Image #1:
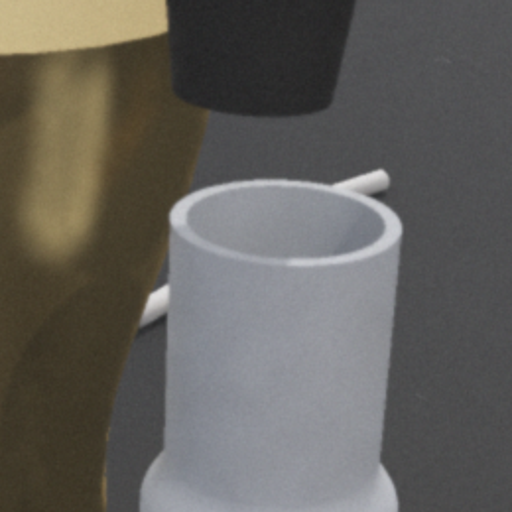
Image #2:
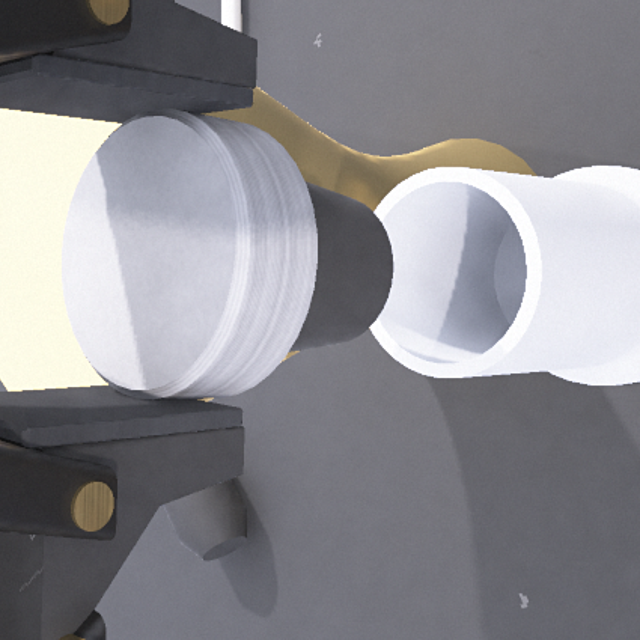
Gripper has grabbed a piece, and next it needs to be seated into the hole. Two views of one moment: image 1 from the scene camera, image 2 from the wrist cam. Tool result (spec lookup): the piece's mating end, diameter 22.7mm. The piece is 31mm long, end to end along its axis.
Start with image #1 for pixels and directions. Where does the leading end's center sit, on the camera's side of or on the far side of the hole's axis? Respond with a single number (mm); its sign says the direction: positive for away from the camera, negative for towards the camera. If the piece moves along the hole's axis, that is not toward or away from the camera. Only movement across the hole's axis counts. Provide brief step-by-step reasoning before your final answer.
Image #1: leading end at [252, 93], hole at [285, 220]
Image #2: leading end at [332, 270], hole at [441, 272]
Let g be the gap along the axis, d the offset away from image #1's camera, and s the offset to the right in image #1
s ≈ -4.7 mm
In image #1 it looks 14.3 mm out along the axis: 0.93 g + 0.36 d = 14.3
In image #2 it looks 0.0 mm across the axis (down is positive): -0.74 d - 0.67 s = 0.0
Solving: g = 13.7 mm, d = 4.3 mm
Answer: 4.3

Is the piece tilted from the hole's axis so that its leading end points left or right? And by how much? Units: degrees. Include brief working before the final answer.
Leading end at [252, 93]
10 mm back along its center line: [259, 7]
If it were straight, that would be at [256, 7]
The difference has a component of 2.6 px right
At about 8.8 px/mm, that's 2.6 / 8.8 = 0.3 mm
Its back end leans asin(0.3 / 10) = 2° that way, so its leading end points left
Answer: left, 2°

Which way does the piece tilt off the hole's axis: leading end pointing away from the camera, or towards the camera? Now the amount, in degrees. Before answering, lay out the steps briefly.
If it were straight, the piece would be seen about 73° from end-on
It's seen about 75° from end-on
Its back end leans 75 - 73 = 2° away from the camera, so its leading end points towards the camera
Answer: towards, 2°

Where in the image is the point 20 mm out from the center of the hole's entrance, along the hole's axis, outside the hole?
[295, 53]

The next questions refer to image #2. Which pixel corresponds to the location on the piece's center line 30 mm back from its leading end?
[149, 253]

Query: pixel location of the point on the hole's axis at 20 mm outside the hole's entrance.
[338, 270]

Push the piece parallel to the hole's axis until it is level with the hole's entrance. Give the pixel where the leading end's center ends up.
[400, 271]

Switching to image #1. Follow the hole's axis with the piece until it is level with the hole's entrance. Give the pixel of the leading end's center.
[247, 205]
